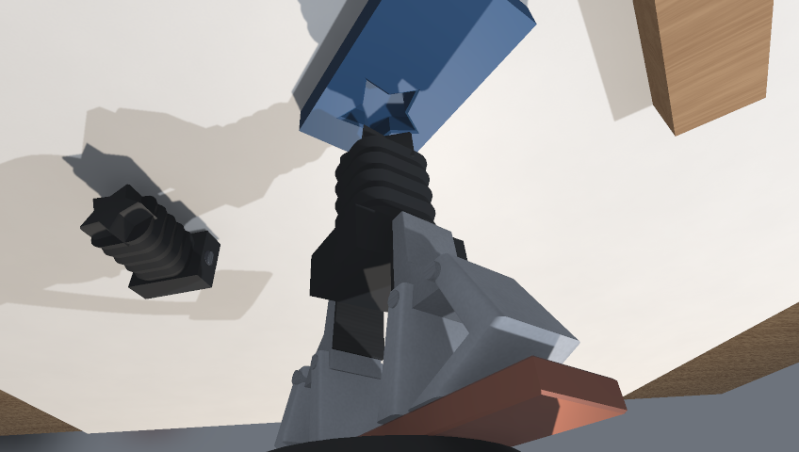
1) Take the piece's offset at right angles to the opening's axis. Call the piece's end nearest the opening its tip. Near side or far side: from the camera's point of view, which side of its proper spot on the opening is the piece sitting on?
Far side
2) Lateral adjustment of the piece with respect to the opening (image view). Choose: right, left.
Right
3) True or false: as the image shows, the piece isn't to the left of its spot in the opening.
False
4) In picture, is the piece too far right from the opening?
No
